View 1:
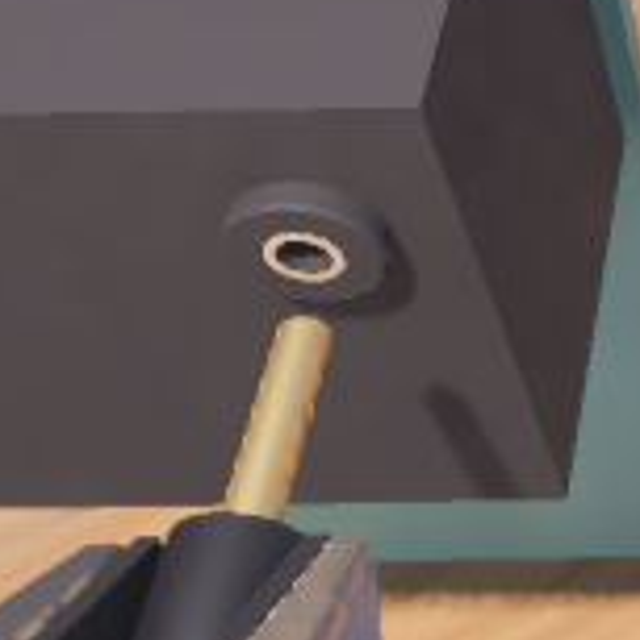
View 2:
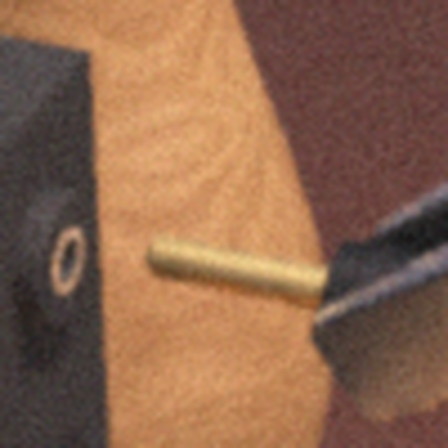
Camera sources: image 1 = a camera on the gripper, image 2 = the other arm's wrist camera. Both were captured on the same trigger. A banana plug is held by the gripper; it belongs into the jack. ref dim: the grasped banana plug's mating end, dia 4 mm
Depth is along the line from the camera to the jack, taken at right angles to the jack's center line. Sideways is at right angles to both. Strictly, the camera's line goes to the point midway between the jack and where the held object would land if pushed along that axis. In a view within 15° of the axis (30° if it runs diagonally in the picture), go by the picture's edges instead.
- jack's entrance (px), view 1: (304, 257)
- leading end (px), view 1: (307, 326)
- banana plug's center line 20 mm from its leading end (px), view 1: (234, 572)
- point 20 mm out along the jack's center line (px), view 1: (233, 484)
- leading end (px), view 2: (151, 254)
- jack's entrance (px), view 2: (68, 260)
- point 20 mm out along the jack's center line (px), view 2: (274, 302)
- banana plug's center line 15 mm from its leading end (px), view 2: (306, 286)
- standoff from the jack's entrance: 7.2 mm
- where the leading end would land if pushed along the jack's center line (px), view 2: (78, 239)
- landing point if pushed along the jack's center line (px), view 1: (330, 249)
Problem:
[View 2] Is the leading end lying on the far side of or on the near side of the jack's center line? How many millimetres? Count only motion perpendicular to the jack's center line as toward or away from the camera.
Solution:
far side, 1.4 mm
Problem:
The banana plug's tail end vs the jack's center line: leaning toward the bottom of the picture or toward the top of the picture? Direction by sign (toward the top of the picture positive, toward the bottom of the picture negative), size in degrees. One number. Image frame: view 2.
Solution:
-0.1
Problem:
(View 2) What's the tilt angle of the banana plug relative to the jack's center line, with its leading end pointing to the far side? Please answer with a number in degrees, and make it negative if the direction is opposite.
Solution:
-0.1
